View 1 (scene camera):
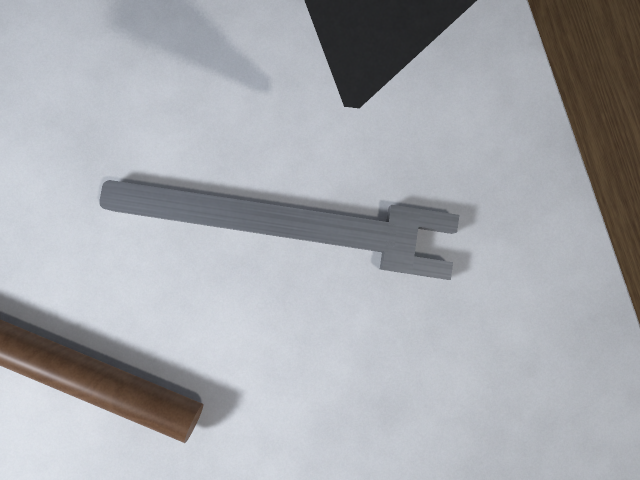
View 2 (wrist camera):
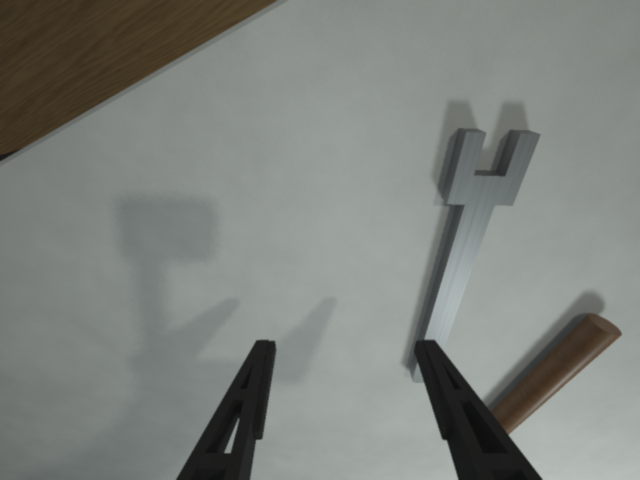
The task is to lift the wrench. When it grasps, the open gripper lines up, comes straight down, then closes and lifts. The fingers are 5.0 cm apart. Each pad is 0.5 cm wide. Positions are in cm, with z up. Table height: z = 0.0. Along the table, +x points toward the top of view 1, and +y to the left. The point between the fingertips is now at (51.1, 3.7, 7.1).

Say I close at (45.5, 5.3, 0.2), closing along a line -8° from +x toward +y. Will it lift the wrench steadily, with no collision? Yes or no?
Yes
